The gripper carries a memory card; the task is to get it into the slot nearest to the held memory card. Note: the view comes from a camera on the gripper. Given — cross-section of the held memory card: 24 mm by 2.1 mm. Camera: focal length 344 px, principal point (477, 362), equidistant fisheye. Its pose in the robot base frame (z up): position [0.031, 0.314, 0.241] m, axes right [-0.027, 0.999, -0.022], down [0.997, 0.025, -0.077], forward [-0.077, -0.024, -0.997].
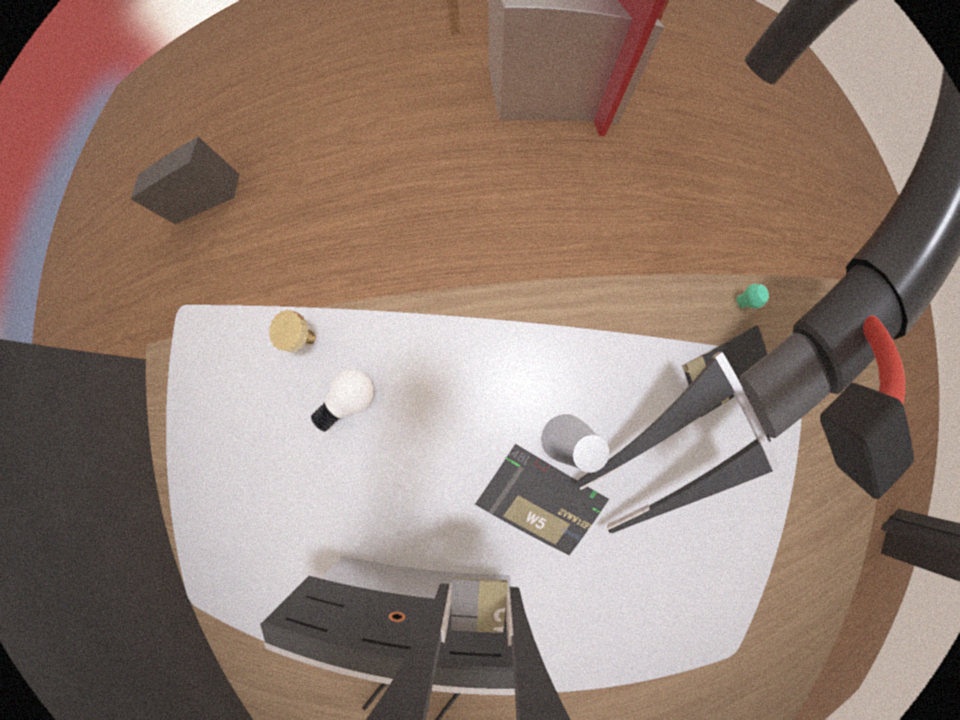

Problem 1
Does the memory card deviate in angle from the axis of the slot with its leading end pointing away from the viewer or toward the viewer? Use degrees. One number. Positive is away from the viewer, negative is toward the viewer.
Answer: 4

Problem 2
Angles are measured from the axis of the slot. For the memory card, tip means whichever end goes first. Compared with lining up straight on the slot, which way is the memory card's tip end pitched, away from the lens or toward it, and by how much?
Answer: Away from the lens, 4°

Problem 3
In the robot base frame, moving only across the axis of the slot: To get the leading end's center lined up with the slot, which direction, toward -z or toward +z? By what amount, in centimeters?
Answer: +z, 0.43 cm

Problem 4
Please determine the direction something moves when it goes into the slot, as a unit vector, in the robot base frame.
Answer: [1.00, -0.03, 0.00]

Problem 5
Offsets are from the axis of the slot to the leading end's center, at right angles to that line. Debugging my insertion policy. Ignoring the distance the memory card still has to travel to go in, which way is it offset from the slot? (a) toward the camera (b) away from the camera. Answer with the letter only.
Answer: b

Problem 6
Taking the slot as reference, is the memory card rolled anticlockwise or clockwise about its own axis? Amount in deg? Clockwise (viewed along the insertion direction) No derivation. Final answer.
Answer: Clockwise, 1°

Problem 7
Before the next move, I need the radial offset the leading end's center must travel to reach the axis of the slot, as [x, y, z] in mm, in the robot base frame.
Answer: [0.0, 0.0, 4.3]

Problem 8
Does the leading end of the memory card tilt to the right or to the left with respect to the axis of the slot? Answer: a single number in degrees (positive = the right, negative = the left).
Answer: 1

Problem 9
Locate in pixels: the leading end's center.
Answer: (477, 630)

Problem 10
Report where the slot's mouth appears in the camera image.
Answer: (475, 654)

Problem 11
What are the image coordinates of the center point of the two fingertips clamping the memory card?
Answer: (479, 590)

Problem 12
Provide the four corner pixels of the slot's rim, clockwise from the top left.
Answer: (449, 650), (501, 653), (501, 656), (449, 654)

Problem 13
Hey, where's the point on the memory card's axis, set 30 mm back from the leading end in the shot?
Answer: (479, 583)

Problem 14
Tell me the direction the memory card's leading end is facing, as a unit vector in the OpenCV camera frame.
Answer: [-0.04, 1.00, -0.02]

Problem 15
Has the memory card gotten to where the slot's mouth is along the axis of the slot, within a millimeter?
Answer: No

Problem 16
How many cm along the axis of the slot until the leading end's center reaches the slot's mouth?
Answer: 1.30 cm

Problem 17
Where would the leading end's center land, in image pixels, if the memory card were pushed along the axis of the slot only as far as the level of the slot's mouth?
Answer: (475, 648)
